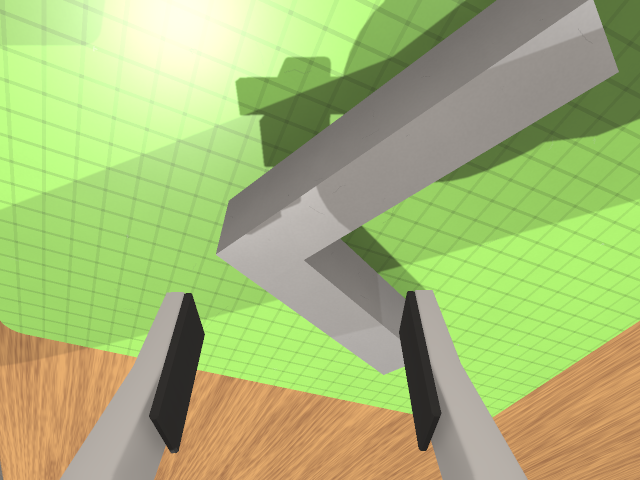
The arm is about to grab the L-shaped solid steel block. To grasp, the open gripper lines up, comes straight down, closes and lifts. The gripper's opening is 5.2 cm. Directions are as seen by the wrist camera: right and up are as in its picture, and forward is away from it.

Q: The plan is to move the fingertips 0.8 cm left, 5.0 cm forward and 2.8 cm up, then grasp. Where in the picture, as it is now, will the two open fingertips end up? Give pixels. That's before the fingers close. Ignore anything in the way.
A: [214, 216] and [353, 215]

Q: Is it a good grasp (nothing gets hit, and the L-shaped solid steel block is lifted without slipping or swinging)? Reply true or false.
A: true
